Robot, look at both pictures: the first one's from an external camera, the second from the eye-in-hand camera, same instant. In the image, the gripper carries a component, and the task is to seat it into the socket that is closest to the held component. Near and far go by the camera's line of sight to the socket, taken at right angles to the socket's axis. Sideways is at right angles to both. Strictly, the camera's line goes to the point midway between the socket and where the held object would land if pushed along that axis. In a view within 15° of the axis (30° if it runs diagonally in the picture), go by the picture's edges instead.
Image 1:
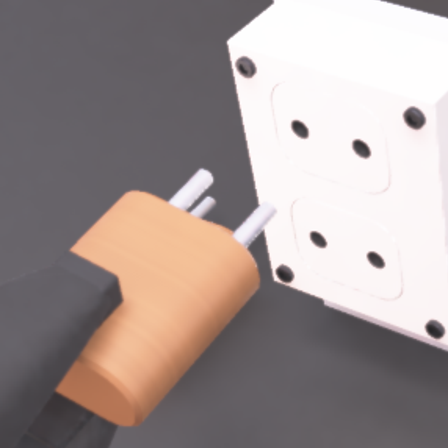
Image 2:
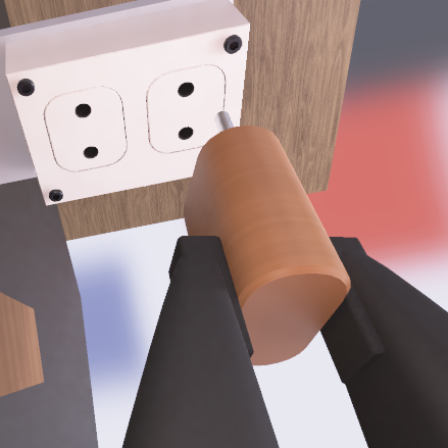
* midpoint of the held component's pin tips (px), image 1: (238, 190)
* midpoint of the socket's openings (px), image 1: (330, 139)
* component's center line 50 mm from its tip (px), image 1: (109, 329)
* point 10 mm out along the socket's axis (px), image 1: (307, 160)
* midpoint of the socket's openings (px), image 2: (185, 112)
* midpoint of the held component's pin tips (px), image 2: (213, 142)
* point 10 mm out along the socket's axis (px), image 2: (193, 127)
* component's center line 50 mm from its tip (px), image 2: (258, 269)
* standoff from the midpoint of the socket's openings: 29 mm
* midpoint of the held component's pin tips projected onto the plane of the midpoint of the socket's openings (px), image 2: (188, 94)
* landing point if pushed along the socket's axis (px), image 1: (306, 128)

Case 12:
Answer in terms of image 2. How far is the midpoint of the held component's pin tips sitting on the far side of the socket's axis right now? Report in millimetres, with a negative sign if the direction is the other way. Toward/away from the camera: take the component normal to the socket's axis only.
-6

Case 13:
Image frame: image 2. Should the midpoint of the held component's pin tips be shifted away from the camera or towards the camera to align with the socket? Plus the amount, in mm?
away, 6 mm

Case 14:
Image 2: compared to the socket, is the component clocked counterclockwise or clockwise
clockwise

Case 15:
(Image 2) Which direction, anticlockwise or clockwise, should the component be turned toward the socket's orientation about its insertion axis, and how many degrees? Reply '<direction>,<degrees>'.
anticlockwise,11

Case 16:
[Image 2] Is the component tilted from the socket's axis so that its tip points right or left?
right

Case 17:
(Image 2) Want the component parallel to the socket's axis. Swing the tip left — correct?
yes

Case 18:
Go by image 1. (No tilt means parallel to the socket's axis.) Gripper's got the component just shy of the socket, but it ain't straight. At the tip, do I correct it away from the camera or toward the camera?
Away
